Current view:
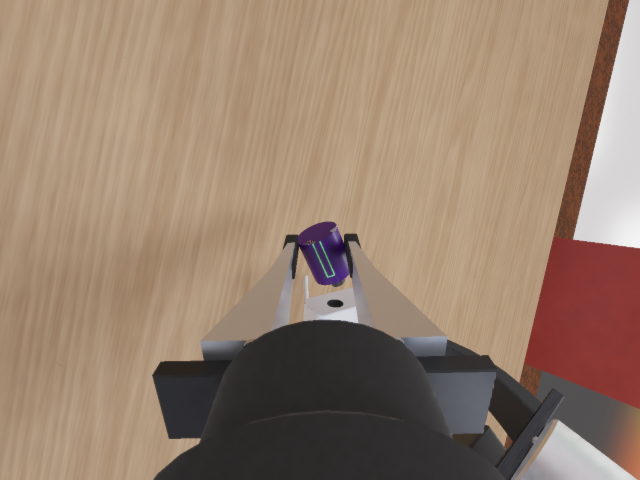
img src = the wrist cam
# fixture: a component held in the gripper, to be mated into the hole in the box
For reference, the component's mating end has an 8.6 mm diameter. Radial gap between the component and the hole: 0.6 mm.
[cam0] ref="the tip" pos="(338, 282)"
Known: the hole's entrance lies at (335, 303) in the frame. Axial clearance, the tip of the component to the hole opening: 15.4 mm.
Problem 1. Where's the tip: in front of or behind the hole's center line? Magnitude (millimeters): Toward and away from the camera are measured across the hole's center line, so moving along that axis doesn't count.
In front, 2.2 mm
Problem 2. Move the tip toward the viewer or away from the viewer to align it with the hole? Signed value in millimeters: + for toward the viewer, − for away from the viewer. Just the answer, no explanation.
-2.2
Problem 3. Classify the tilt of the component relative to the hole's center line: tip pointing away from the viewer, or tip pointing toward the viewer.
Away
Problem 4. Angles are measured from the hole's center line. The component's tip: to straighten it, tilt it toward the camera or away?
Toward, by 10°.
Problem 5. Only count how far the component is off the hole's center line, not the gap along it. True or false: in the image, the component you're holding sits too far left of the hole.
False
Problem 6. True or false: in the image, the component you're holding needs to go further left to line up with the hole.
True
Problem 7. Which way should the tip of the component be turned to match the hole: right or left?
Left
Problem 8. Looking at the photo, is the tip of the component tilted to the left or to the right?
To the right.
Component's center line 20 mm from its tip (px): (326, 255)
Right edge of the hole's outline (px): (343, 303)
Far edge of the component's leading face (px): (338, 278)
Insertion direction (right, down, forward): [-0.03, 0.95, 0.32]
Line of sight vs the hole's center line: 61 degrees
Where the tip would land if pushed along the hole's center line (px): (337, 305)
